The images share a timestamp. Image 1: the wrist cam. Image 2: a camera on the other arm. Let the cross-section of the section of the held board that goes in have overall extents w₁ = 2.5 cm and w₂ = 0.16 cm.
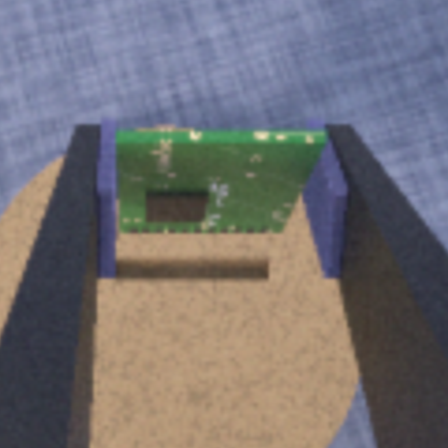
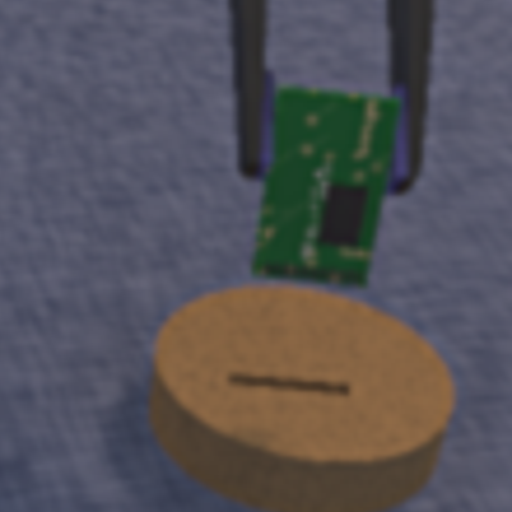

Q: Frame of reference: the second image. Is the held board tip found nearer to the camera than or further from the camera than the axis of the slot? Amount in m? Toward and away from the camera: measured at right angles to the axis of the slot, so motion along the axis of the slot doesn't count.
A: Nearer, 0.0005 m

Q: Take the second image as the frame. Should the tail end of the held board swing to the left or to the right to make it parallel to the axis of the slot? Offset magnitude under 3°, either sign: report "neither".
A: neither

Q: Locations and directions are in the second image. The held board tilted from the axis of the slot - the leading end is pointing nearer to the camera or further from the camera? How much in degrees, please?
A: 0.0°
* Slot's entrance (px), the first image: [192, 269]
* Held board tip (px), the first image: [201, 228]
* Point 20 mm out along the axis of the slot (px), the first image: [198, 242]
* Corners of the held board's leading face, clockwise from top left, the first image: [120, 223], [281, 223], [281, 233], [120, 233]
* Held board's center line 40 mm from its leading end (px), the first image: [218, 145]
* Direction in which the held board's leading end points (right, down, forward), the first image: [0.00, 0.36, 0.93]
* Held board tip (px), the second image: [308, 280]
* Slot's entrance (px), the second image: [289, 384]
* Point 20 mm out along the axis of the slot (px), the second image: [303, 308]
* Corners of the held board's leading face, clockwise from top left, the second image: [250, 273], [365, 284], [366, 288], [250, 277]
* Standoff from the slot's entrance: 0.0272 m
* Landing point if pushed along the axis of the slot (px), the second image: [289, 385]
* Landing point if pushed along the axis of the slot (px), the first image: [192, 266]
